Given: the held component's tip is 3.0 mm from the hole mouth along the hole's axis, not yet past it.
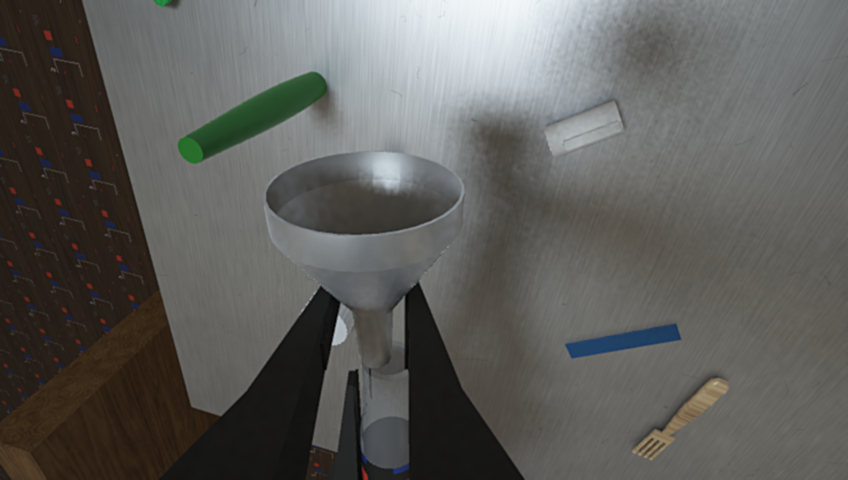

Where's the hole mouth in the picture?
(389, 359)
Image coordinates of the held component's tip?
(375, 356)
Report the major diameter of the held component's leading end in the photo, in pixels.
31
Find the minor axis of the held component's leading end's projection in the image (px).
23
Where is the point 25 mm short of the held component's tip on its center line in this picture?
(372, 302)
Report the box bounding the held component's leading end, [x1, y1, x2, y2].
[360, 345, 391, 368]
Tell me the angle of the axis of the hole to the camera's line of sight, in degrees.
47
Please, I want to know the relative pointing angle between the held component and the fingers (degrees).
86
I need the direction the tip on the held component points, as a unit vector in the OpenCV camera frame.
[-0.01, 0.85, 0.52]
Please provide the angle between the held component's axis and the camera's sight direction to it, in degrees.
44
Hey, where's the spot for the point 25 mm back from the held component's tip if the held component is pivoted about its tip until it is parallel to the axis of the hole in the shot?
(373, 300)
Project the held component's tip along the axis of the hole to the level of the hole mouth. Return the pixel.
(375, 362)
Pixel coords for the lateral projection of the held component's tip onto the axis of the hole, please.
(389, 353)
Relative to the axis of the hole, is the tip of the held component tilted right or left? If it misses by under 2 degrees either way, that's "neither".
neither
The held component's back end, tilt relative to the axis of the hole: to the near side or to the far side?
Near side
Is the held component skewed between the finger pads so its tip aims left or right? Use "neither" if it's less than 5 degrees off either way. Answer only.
neither
